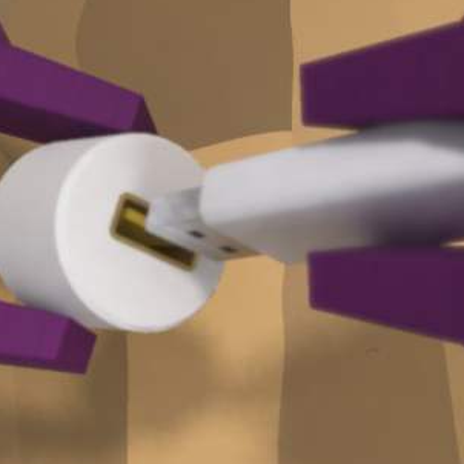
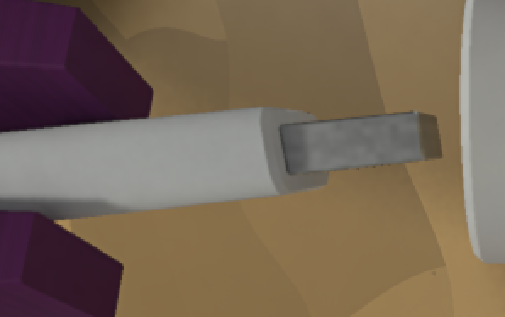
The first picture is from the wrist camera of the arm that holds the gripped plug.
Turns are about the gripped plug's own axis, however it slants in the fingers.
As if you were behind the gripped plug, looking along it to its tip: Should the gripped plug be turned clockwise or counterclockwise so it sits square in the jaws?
counterclockwise

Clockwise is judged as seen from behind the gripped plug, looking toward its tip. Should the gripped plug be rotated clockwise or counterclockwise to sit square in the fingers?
counterclockwise
